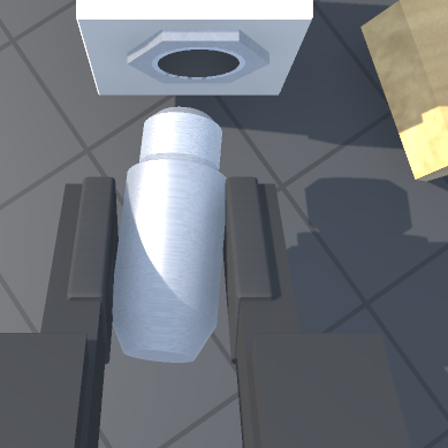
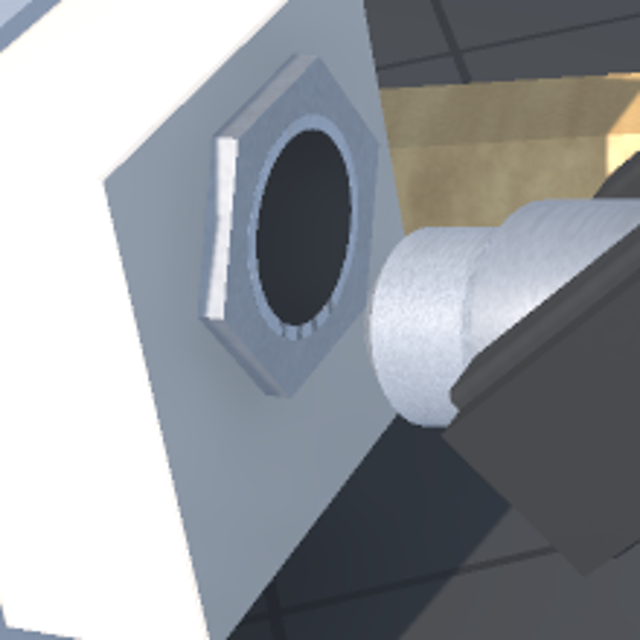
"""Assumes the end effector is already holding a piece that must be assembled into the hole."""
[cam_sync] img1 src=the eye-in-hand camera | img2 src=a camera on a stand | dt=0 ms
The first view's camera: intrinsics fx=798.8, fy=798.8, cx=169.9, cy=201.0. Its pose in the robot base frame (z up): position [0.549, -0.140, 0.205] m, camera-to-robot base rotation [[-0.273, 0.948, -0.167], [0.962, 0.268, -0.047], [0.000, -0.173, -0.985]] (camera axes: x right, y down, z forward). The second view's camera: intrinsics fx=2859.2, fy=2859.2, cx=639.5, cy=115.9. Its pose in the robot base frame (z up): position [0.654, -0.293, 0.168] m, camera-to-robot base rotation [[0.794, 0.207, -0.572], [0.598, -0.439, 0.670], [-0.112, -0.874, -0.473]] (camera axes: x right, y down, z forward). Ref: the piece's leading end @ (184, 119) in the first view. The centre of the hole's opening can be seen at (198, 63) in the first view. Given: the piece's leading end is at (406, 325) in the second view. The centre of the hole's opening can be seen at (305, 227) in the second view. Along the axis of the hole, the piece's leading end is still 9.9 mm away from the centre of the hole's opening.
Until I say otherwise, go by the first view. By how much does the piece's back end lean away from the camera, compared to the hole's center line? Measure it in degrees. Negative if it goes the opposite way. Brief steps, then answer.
If it were straight, the piece would be seen about 74° from end-on
It's seen about 64° from end-on
Its back end leans 74 - 64 = 10° closer to the camera, so its tip points farther from the camera
Answer: -10
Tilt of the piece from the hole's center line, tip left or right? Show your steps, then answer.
Tip at (184, 119)
50 mm back along its center line: (159, 352)
If it were straight, that would be at (184, 356)
The difference has a component of 24.4 px left
At about 5.03 px/mm, that's 24.4 / 5.03 = 4.9 mm
Its back end leans asin(4.9 / 50) = 6° that way, so its tip points right
Answer: right
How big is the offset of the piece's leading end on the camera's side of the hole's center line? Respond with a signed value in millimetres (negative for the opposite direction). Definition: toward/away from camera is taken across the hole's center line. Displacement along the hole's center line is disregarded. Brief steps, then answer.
The first view: tip at (184, 119), hole at (198, 63)
The second view: tip at (406, 325), hole at (305, 227)
Let g be the gap along the axis, d the offset away from the first view's camera, and s the offset to the right in the first view
s ≈ -3.1 mm
In the first view it looks 11.7 mm out along the axis: 0.94 g + 0.34 d = 11.7
In the second view it looks 7.4 mm across the axis (down is positive): 0.82 d - 0.58 s = 7.4
Solving: g = 10.0 mm, d = 6.8 mm
Answer: -6.8
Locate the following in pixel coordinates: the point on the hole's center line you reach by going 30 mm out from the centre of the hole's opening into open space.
(199, 206)
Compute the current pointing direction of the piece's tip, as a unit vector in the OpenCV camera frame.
[0.10, -0.94, 0.34]
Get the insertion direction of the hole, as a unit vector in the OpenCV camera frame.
[0.00, -0.98, 0.17]
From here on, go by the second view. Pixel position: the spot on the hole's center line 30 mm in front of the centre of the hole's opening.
(627, 261)
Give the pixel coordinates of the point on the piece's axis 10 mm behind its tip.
(503, 327)
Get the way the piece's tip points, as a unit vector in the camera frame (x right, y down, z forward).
[-0.85, 0.02, 0.52]
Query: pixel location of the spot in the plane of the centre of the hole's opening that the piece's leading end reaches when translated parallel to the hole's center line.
(303, 313)
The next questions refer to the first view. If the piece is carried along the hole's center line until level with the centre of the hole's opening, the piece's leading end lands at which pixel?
(183, 74)
